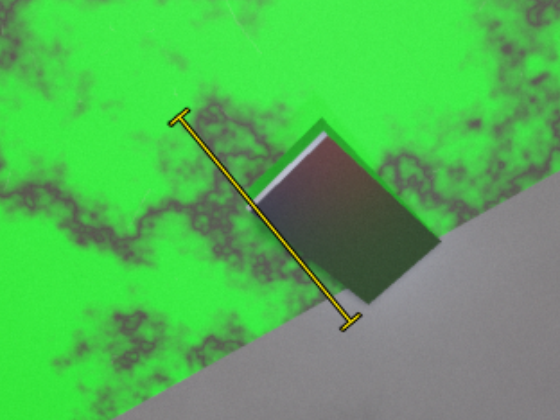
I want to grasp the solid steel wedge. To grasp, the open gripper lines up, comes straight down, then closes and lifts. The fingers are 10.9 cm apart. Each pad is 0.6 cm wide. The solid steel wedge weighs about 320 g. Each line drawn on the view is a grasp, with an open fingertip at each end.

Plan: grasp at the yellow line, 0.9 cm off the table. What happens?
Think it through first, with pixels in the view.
Open fingertips: [179, 117] and [350, 322]
Way in: clear.
The fingers overlap it by 1.6 cm from their tips.
They meet a corner or a slope.
That's too steep for friction to hold.
Answer: It slips out as the fingers close.
